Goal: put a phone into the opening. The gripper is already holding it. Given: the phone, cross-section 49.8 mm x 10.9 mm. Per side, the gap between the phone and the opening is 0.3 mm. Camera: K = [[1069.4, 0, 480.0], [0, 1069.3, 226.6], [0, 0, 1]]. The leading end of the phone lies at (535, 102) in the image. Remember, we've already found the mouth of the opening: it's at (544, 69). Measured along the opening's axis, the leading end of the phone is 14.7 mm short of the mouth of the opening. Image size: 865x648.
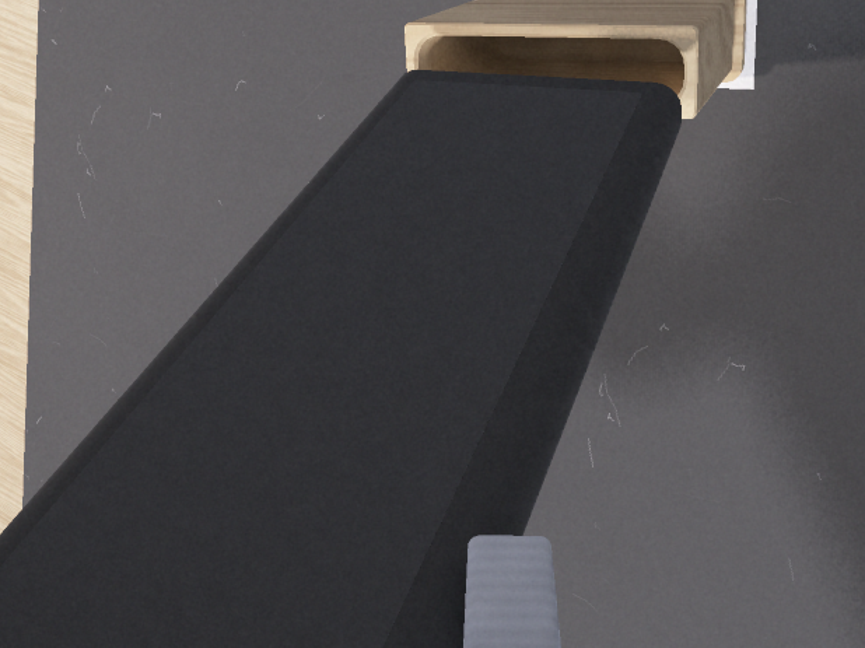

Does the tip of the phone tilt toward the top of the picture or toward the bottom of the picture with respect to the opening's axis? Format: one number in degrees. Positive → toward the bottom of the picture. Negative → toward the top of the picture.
-15
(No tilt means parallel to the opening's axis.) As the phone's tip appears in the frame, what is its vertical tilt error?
Tip tilted up
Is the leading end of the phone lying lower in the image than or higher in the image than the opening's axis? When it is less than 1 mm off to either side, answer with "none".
Lower
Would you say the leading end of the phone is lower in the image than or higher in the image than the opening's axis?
Lower
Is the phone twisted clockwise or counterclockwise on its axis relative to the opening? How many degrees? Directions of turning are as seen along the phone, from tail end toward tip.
Clockwise, 1°
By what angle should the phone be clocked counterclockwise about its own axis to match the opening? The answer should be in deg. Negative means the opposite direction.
+1
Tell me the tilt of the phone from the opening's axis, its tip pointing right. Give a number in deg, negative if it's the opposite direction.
-1
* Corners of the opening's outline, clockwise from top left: (415, 35), (684, 39), (682, 106), (419, 96)
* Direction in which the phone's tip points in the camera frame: [0.33, -0.55, 0.77]
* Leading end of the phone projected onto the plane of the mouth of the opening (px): (560, 85)
